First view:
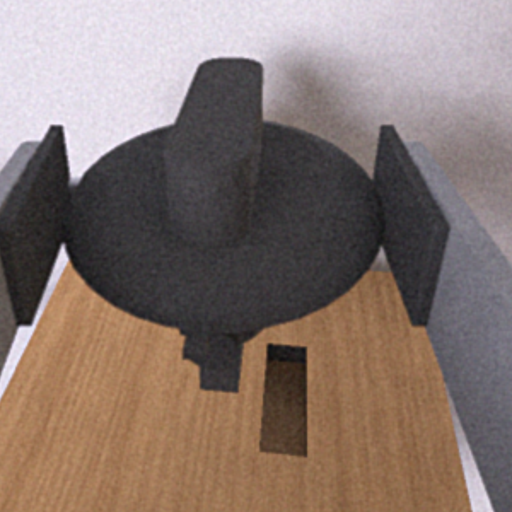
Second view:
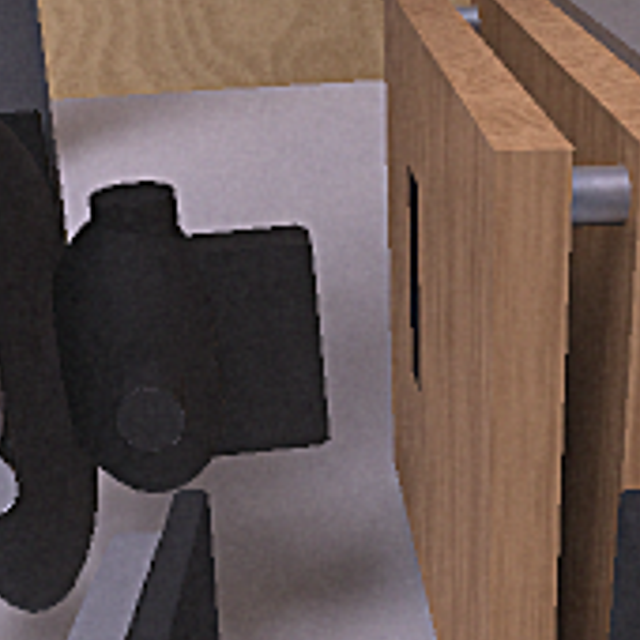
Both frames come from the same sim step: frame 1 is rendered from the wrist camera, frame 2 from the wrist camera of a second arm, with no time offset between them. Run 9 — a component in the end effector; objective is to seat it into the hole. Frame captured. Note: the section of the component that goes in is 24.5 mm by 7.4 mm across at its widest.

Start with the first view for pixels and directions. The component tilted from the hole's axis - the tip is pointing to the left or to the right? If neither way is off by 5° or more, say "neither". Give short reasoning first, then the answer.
Tip at (226, 344)
50 mm back along its center line: (221, 132)
If it were straight, that would be at (225, 139)
The difference has a component of 5.6 px to the left
At about 6.1 px/mm, that's 5.6 / 6.1 = 0.9 mm
Its back end leans asin(0.9 / 50) = 1° that way, so its tip points to the right
Answer: neither
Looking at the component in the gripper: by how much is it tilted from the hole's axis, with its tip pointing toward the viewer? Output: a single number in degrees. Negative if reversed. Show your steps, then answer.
Tip at (226, 344)
50 mm back along its center line: (221, 132)
If it were straight, that would be at (225, 139)
The difference has a component of 7.0 px away from the viewer
At about 3.21 px/mm, that's 7.0 / 3.21 = 2.2 mm
Its back end leans asin(2.2 / 50) = 3° that way, so its tip points toward the viewer
Answer: +3
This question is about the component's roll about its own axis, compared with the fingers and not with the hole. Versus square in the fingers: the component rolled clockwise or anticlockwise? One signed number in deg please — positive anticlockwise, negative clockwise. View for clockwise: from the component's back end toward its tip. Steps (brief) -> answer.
Across its tip, its midline runs from (209, 342) to (243, 345)
Square in the fingers, that would run from (209, 344) to (243, 343)
So it's rolled about 7° clockwise
Answer: -7
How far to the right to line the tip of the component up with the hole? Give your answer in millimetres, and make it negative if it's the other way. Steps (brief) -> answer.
Tip at (226, 344), hole at (285, 394)
Gap along the axis ≈ 12.6 mm
Pushed straight in, it lands at (226, 382)
Its miss has a component of 58.8 px to the left
Scale that way ≈ 4.61 px/mm
Offset = 58.8 / 4.61 = 12.8 mm
Answer: +12.8
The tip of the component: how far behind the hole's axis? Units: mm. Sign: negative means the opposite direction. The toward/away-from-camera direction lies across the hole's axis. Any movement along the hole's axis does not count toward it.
+2.2
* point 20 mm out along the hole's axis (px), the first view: (290, 332)
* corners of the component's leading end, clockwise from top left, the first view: (217, 302), (248, 304), (238, 393), (201, 390)
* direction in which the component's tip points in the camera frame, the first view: [0.02, 0.86, 0.51]
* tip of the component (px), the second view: (319, 335)
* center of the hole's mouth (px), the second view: (414, 281)
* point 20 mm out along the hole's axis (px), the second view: (252, 289)
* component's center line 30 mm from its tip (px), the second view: (59, 362)
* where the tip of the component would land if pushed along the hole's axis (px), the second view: (427, 330)
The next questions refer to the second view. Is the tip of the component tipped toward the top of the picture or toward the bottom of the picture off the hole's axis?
up
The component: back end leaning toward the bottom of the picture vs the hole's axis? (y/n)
yes
